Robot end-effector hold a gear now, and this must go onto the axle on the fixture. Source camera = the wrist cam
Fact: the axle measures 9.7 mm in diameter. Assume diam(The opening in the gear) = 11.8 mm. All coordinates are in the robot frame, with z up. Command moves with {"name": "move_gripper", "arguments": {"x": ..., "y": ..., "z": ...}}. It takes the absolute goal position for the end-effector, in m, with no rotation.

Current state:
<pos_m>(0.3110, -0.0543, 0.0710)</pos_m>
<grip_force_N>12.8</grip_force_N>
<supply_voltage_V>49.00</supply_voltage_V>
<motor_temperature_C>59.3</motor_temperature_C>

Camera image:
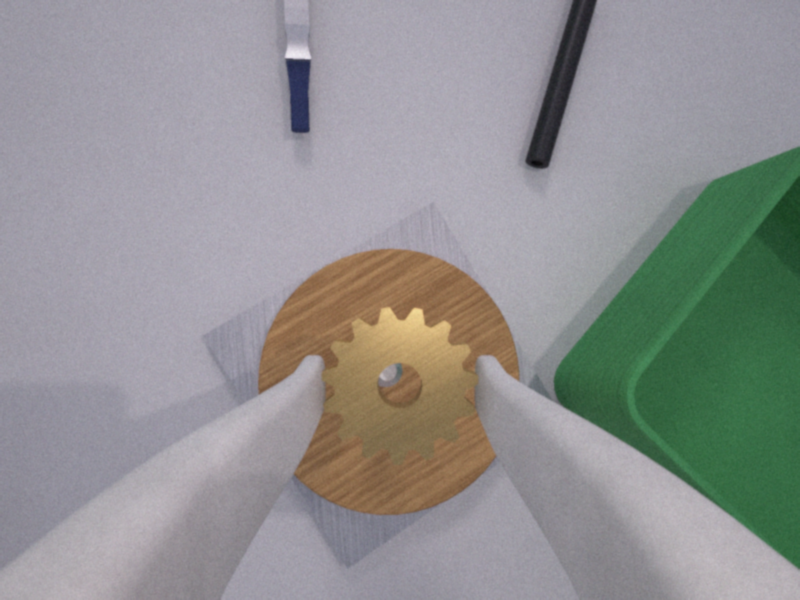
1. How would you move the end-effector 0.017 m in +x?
{"name": "move_gripper", "arguments": {"x": 0.3280, "y": -0.0543, "z": 0.0710}}
